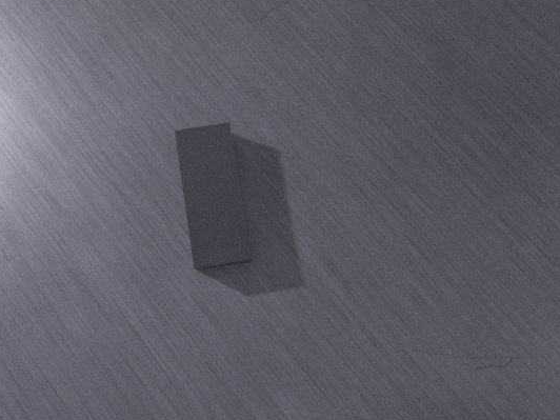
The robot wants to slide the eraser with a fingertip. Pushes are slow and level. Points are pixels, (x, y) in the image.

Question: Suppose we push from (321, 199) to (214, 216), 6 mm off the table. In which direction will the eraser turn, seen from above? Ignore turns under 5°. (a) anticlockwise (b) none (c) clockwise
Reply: c

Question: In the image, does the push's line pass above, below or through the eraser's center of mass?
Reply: Below it
